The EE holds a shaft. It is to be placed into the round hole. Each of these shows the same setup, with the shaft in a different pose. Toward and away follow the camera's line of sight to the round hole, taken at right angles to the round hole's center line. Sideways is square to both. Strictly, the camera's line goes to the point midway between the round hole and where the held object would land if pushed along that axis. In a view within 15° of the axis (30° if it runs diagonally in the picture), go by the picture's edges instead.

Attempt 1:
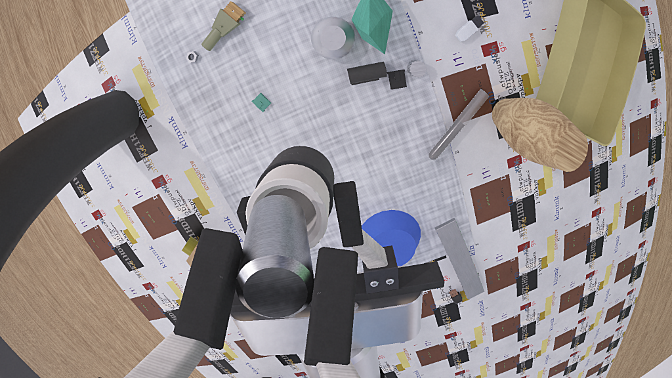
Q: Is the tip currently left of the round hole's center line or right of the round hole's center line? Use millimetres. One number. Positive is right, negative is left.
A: -3

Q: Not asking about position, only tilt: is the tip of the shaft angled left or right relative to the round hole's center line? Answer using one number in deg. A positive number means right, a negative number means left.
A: -8.7

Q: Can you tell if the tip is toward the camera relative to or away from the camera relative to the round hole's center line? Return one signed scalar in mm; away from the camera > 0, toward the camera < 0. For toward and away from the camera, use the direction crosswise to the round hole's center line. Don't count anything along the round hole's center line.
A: -1

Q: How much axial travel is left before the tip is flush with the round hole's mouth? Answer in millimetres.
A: 4 mm

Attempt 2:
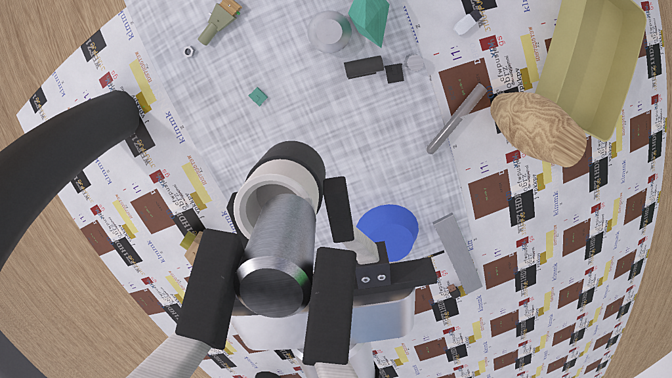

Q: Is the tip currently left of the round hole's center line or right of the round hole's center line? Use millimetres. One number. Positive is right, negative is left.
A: 5

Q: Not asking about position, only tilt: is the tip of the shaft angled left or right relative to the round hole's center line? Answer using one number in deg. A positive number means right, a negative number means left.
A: -2.5

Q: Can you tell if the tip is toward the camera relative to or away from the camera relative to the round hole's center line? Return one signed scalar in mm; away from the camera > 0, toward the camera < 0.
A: -3

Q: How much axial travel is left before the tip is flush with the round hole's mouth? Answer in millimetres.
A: 3 mm

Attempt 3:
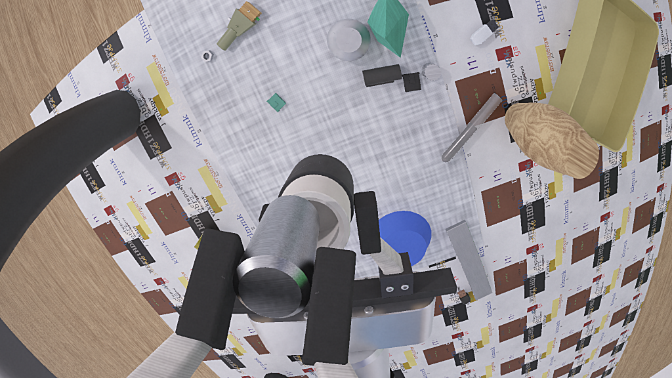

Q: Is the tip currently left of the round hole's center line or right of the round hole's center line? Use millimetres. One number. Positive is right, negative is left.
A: -7

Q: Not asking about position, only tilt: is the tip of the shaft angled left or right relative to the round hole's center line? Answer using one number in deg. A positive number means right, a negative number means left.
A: -1.7

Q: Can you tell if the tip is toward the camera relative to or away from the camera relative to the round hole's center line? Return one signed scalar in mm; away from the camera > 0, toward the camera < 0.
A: -5

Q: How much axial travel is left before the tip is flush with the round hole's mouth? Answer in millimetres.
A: 7 mm

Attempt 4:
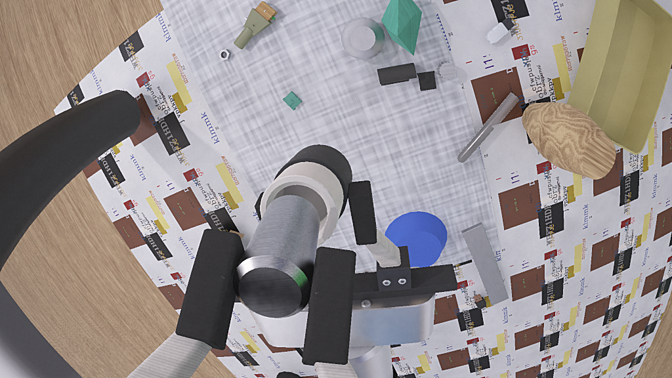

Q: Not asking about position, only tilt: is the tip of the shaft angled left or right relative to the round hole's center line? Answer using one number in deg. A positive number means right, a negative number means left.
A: -5.9

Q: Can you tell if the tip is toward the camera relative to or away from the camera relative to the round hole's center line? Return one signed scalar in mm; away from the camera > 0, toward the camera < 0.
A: -2

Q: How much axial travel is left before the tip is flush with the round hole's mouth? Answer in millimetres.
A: 9 mm

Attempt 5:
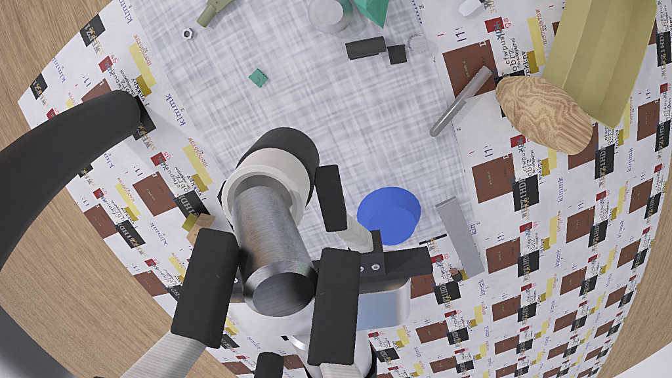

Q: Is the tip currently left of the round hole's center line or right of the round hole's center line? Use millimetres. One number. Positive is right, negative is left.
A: 0

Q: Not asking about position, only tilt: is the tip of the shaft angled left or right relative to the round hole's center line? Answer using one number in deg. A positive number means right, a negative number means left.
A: -20.6

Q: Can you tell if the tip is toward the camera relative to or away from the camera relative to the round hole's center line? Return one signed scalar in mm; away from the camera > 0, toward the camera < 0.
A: 0

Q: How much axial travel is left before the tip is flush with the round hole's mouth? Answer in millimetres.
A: 3 mm

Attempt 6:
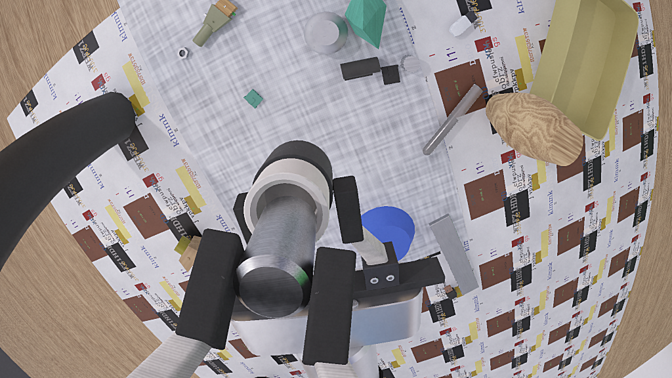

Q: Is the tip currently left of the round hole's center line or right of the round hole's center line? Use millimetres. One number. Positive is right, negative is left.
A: 2

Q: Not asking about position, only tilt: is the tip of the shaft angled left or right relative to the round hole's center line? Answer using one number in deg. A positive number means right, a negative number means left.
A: 0.0

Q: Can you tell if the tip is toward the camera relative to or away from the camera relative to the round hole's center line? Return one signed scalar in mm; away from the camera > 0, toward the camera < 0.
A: 1

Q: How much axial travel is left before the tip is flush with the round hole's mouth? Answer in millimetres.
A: 0 mm

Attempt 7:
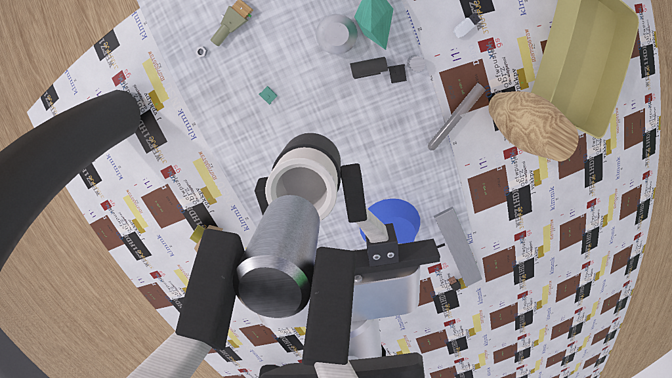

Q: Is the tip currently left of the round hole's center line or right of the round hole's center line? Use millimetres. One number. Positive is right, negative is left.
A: 0

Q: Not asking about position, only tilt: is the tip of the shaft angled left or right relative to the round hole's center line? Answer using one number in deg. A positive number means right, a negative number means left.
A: 0.0

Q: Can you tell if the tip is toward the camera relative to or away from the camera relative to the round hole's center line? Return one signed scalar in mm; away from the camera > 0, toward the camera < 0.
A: 0

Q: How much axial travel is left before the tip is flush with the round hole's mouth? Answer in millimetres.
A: 25 mm

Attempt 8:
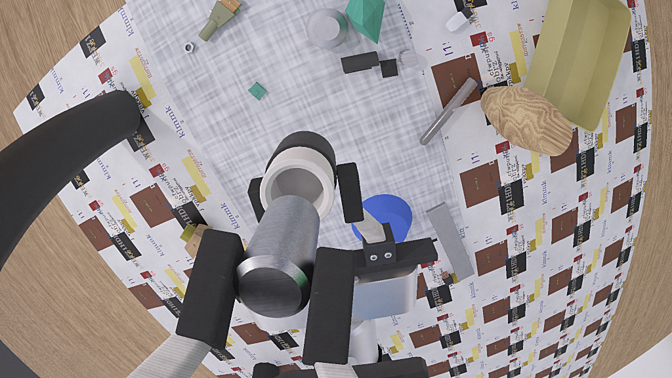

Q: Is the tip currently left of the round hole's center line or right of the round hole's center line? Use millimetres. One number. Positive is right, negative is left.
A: 0

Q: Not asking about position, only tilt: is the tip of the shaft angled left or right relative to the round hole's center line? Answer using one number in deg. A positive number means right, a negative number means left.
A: 2.3

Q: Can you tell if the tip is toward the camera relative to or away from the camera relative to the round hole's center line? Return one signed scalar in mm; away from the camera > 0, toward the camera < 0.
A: 1

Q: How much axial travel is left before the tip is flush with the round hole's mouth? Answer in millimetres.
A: 19 mm
